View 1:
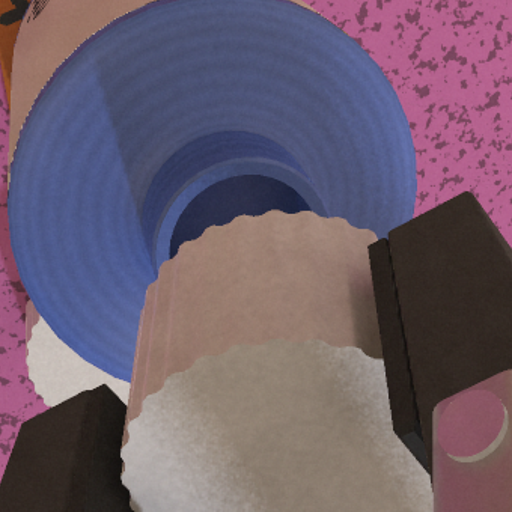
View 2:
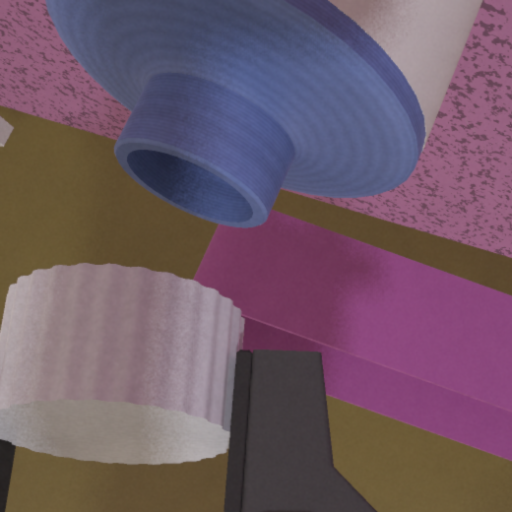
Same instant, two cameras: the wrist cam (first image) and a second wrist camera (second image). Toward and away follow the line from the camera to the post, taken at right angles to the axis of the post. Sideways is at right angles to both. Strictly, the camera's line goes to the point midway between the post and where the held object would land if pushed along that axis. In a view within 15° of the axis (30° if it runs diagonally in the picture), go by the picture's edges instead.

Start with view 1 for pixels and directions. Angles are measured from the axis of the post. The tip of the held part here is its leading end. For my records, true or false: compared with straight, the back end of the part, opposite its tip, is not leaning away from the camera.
False

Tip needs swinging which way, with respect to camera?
Away from the camera.

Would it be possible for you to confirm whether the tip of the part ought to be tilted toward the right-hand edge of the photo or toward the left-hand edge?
It ought to be tilted toward the left-hand edge.

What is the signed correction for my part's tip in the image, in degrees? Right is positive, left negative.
-17.3°

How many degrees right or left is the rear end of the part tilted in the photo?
17.3° left.
